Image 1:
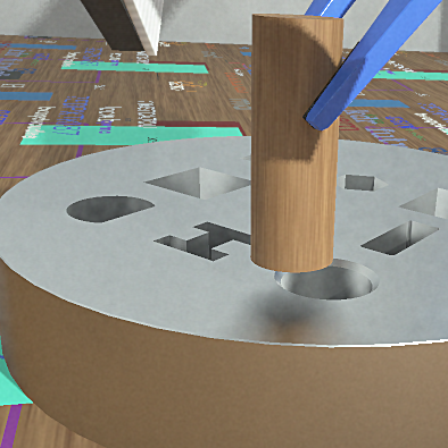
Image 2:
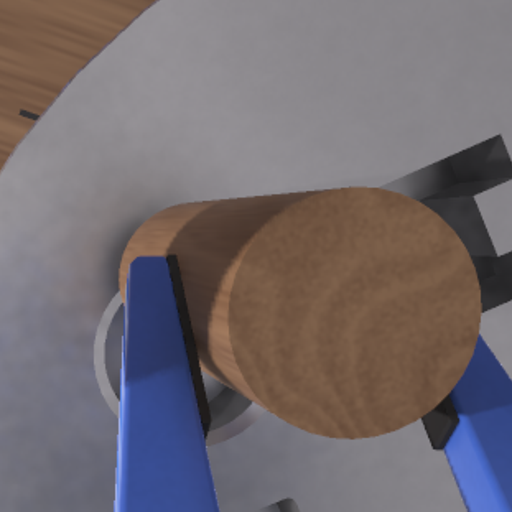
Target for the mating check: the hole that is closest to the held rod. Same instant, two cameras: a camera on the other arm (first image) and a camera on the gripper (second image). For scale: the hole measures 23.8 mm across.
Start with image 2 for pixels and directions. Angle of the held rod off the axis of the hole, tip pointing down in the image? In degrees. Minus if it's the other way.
0
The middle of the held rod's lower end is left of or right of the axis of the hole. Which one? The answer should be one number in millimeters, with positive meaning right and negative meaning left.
-1.0
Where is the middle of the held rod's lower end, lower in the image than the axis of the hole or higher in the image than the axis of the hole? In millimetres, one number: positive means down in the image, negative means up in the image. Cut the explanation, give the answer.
-11.2
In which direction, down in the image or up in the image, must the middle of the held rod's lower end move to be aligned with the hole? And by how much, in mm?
down, 11.2 mm
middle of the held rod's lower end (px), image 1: (291, 257)
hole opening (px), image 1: (327, 277)
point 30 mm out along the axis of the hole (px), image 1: (333, 164)
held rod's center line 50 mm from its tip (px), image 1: (297, 45)
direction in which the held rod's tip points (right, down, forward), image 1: [-0.05, 0.93, 0.35]
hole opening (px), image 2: (189, 354)
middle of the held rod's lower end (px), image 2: (194, 277)
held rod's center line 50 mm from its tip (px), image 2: (327, 308)
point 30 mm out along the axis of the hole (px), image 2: (237, 386)
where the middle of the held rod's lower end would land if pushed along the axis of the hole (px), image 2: (183, 275)
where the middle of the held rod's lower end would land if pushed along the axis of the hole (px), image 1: (290, 286)
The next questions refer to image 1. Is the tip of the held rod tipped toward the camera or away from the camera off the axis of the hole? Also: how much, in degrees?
toward, 2°
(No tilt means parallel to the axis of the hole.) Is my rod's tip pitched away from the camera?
No.
